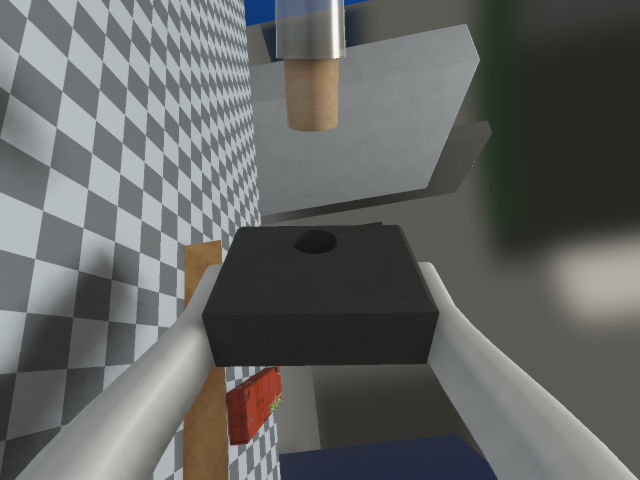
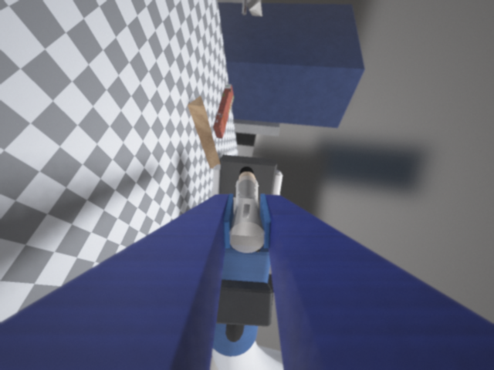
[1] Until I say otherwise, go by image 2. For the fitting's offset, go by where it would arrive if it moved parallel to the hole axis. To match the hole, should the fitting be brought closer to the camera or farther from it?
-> Farther
